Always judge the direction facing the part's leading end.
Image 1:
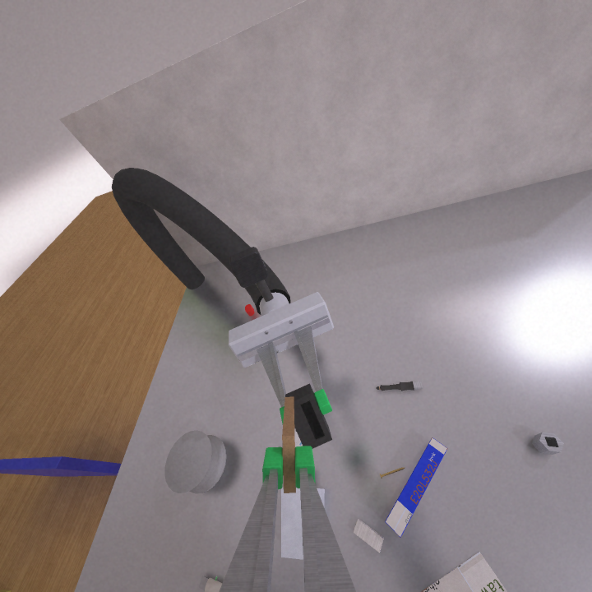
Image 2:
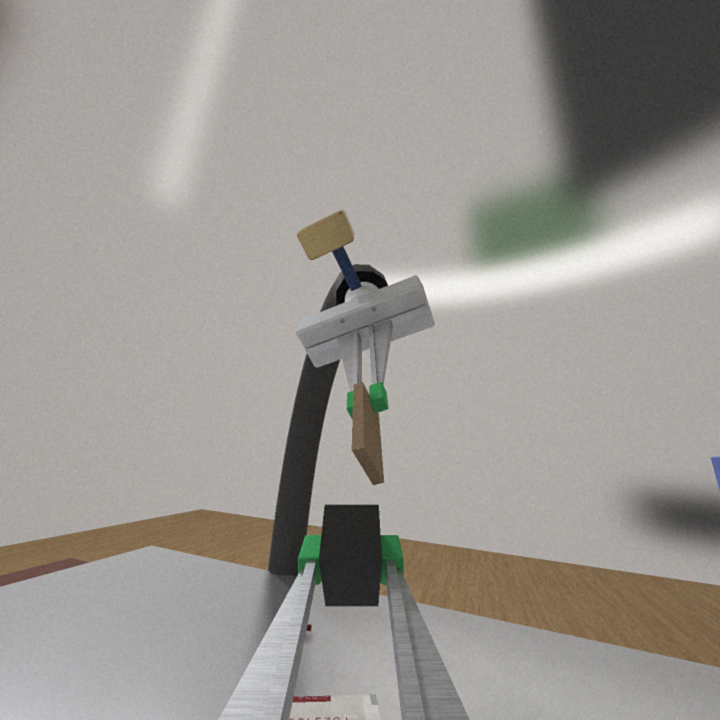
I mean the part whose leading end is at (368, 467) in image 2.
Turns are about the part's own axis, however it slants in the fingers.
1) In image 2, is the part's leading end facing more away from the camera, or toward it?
toward
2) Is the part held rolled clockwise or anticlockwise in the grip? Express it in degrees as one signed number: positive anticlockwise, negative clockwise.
0
